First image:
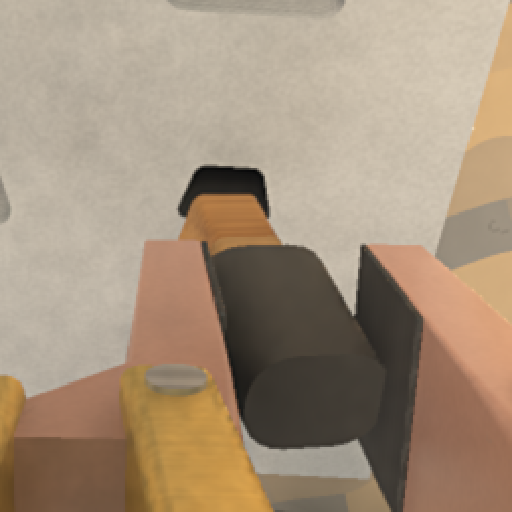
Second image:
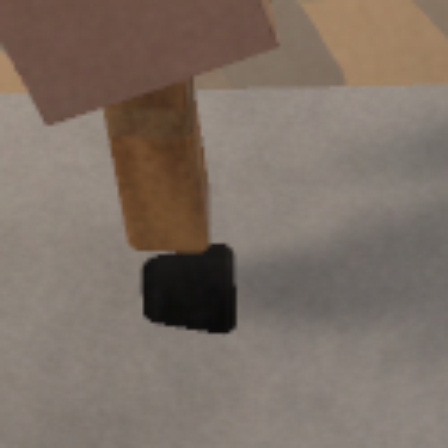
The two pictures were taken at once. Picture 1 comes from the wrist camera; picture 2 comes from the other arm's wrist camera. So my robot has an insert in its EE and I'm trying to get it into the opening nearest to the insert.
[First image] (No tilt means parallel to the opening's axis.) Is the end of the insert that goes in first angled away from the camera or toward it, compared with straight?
away

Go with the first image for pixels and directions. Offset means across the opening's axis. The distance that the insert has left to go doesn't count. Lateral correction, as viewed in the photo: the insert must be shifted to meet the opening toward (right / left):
Right

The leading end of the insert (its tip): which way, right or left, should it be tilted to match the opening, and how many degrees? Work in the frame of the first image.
Right, 11°

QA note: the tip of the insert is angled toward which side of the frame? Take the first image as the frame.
Left

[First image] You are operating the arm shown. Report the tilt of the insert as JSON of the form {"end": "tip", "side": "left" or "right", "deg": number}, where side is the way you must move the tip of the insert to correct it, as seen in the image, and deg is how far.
{"end": "tip", "side": "right", "deg": 11}

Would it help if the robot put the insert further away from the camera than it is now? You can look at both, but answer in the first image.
Yes

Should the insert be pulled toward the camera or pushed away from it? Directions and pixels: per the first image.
pushed
